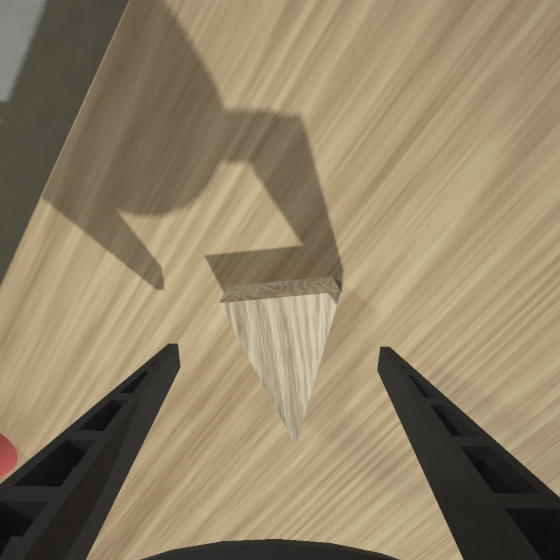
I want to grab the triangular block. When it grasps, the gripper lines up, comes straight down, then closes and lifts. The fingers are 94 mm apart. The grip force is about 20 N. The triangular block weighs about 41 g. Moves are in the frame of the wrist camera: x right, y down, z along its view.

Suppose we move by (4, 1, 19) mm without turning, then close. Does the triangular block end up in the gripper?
Yes

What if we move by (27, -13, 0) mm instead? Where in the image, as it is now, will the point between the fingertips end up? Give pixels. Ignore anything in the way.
(336, 329)

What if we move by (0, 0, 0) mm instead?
(278, 357)

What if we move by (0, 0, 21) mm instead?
(279, 347)

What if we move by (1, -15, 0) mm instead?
(281, 325)

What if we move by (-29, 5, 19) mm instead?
(225, 357)
